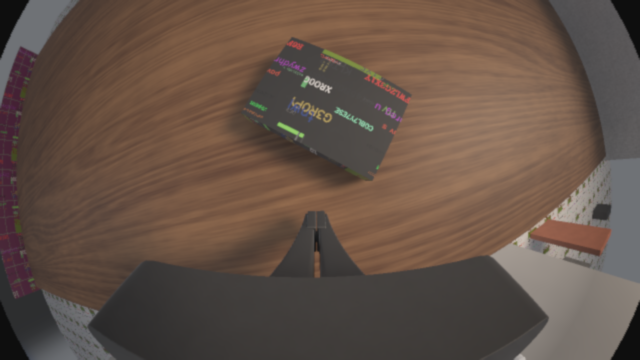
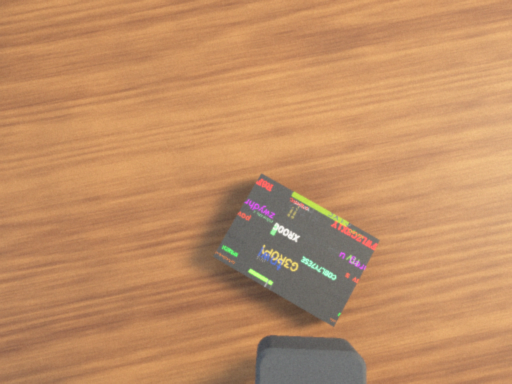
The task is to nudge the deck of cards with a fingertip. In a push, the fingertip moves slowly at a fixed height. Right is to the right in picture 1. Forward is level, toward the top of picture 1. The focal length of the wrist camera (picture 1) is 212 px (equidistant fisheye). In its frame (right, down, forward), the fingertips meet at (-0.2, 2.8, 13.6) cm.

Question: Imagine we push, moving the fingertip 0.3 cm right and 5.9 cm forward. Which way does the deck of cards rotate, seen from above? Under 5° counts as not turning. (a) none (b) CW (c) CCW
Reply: a

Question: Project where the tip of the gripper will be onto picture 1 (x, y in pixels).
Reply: (320, 131)
